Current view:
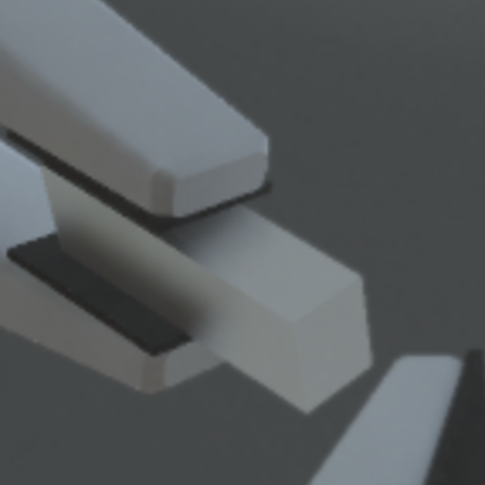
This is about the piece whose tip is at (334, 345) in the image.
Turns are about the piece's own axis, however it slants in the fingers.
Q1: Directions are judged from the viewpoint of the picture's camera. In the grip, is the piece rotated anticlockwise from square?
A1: Yes
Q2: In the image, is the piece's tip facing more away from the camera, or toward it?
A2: Toward
